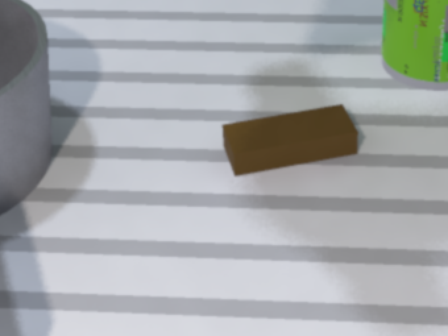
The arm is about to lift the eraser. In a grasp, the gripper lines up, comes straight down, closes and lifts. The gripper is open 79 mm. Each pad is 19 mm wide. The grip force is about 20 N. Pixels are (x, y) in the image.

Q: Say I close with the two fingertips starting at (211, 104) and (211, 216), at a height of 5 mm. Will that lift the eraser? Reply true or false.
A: false
